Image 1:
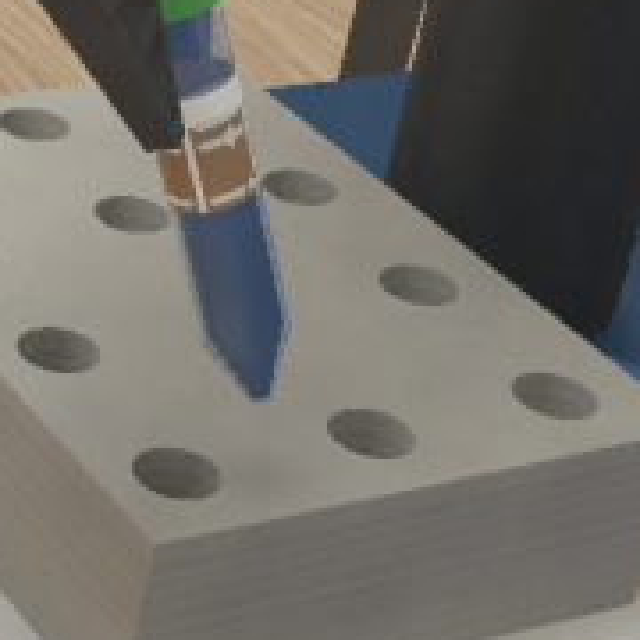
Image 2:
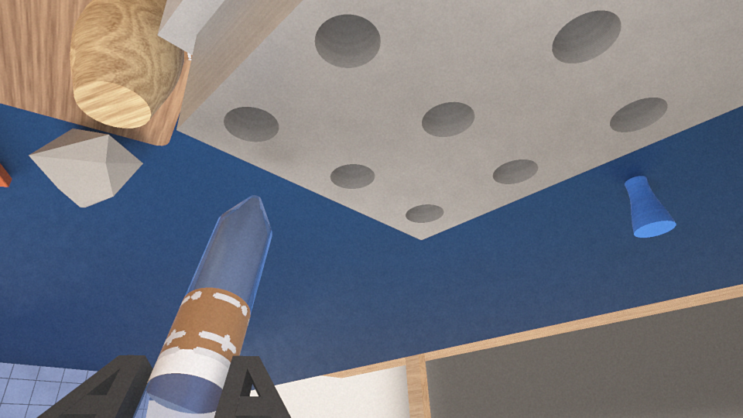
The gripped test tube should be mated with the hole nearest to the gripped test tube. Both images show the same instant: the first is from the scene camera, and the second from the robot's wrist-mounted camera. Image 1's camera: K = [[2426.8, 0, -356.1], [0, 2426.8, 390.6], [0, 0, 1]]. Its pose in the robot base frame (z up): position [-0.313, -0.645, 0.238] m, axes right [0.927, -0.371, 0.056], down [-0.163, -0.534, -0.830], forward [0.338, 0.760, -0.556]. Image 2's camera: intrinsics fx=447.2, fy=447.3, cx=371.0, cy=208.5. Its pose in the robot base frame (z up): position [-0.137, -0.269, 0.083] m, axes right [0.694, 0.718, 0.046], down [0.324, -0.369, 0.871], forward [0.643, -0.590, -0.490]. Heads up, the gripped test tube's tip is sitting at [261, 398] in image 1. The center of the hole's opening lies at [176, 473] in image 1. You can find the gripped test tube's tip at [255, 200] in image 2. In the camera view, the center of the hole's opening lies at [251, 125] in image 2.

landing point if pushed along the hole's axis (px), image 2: [260, 147]
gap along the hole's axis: 19.3 mm

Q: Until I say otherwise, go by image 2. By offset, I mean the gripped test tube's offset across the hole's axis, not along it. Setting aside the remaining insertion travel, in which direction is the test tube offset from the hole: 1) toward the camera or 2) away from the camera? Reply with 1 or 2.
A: 2
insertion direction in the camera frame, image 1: [-0.06, 0.83, 0.56]
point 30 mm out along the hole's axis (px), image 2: [242, 213]

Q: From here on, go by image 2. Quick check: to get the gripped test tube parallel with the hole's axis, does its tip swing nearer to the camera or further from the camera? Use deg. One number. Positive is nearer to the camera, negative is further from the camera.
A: 20

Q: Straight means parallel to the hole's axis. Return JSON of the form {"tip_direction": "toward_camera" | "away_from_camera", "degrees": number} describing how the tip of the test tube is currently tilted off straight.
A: {"tip_direction": "away_from_camera", "degrees": 20}

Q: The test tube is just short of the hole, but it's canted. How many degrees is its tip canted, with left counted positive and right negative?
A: -9°
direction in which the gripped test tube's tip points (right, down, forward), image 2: [0.01, -0.63, 0.78]
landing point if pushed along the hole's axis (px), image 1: [239, 489]
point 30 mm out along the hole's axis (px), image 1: [208, 329]

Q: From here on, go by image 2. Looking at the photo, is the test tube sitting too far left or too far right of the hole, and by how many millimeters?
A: Too far right, 3.1 mm

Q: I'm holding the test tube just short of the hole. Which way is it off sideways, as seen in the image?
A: Right.
